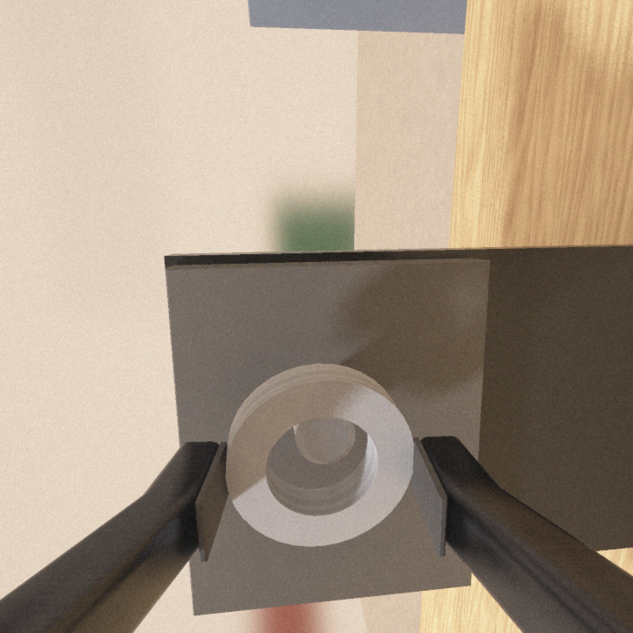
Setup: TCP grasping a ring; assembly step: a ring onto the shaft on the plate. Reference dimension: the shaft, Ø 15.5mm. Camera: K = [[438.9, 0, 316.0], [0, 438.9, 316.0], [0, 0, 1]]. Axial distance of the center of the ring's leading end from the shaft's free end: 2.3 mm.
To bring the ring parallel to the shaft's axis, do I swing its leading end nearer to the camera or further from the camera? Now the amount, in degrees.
Further, 6°
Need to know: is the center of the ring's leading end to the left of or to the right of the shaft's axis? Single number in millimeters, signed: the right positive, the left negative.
-2.7
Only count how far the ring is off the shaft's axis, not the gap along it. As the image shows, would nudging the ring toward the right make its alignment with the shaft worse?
No
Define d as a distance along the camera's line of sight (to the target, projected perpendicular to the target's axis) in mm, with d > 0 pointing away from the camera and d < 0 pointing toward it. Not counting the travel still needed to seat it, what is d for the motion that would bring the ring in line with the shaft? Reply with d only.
0.8
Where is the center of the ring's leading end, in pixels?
(316, 444)
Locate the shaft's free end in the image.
(326, 440)
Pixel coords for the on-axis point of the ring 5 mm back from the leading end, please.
(319, 456)
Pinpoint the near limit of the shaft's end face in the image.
(321, 419)
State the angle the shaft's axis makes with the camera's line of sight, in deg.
28°
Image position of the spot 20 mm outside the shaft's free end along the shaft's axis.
(339, 484)
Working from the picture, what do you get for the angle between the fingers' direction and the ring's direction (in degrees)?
9°
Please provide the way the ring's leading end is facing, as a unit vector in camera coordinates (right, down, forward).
[-0.14, -0.28, 0.95]
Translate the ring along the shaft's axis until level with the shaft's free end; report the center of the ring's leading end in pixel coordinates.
(315, 440)
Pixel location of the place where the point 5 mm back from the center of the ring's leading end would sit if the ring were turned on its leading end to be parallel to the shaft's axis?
(319, 454)
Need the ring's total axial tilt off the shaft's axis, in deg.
6°
